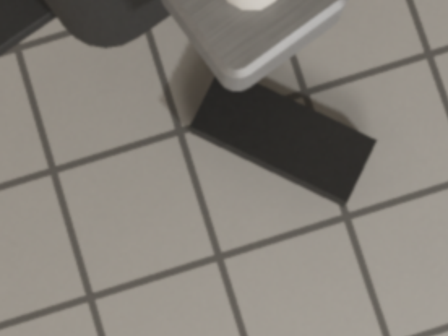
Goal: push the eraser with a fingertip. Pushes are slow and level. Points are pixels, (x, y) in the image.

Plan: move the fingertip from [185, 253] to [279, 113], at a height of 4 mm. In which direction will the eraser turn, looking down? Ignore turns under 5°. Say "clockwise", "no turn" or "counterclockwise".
clockwise

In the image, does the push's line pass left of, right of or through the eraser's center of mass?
Left of it

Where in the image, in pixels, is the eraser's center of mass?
[282, 136]

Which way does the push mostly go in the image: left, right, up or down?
up
